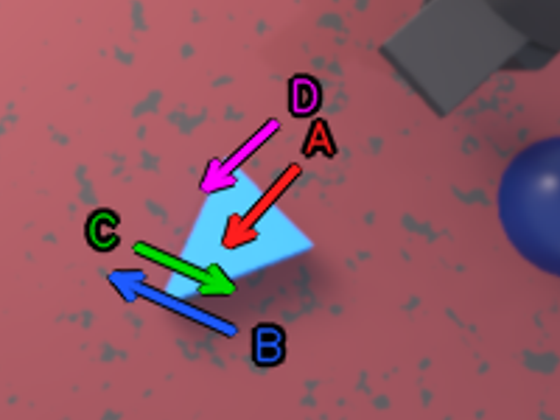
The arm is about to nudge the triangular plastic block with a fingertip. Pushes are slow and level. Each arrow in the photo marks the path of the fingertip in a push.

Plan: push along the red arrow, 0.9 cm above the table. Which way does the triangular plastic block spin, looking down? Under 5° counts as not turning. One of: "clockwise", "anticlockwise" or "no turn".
no turn
